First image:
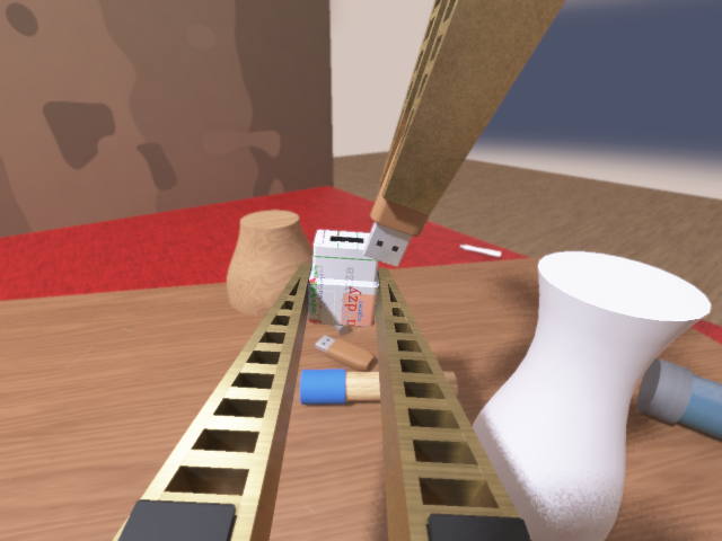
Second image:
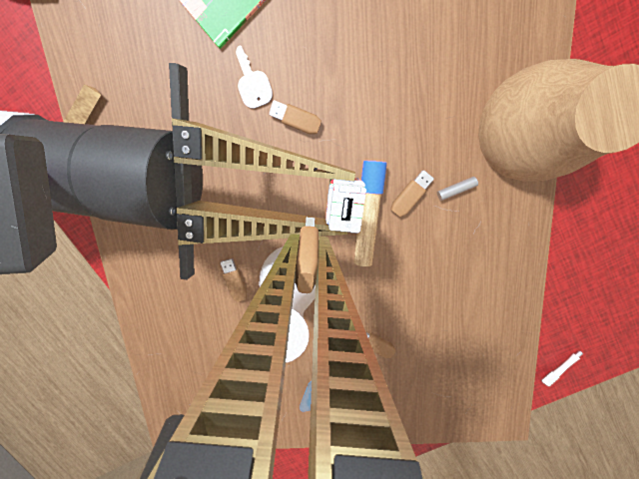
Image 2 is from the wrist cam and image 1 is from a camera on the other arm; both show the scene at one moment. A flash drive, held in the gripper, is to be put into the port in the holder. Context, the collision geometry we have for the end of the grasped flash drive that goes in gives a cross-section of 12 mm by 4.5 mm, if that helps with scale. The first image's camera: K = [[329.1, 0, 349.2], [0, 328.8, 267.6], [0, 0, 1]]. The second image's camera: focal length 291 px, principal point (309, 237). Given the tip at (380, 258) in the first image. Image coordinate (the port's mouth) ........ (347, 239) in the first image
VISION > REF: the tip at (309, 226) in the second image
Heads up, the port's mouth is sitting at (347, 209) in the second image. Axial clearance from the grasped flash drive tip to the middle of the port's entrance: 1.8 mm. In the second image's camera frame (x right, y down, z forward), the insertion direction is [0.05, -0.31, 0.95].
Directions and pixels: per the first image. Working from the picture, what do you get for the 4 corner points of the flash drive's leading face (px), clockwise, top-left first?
(363, 250), (396, 261), (397, 267), (363, 255)

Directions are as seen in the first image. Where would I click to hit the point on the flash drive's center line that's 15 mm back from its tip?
(398, 217)

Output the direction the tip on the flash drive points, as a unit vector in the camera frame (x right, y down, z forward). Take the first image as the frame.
[-0.34, 0.85, 0.41]

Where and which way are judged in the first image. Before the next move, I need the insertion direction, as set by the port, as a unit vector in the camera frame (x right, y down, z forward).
[-0.07, 0.89, 0.46]

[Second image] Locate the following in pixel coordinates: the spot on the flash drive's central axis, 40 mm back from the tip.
(306, 276)

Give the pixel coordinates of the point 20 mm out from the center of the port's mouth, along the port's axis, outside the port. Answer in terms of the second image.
(350, 218)

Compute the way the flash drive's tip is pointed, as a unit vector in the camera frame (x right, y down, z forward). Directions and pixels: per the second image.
[0.04, -0.56, 0.83]

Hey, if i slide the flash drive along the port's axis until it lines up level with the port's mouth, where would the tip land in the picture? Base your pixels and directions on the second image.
(309, 226)

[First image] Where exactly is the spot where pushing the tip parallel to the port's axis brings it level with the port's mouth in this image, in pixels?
(379, 263)

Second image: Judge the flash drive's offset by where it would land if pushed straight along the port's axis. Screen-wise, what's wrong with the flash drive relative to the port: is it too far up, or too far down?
It's too far down on the screen.

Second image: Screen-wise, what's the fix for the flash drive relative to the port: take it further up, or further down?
Take it further up on the screen.

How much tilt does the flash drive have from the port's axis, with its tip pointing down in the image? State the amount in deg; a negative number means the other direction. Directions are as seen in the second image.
-16

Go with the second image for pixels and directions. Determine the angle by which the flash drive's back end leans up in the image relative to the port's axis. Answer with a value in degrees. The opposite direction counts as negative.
-16

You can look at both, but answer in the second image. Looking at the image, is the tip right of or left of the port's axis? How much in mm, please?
left, 19.8 mm

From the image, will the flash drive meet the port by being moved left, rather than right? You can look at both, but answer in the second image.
No

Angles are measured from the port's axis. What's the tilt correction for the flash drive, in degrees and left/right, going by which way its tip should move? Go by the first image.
16° right
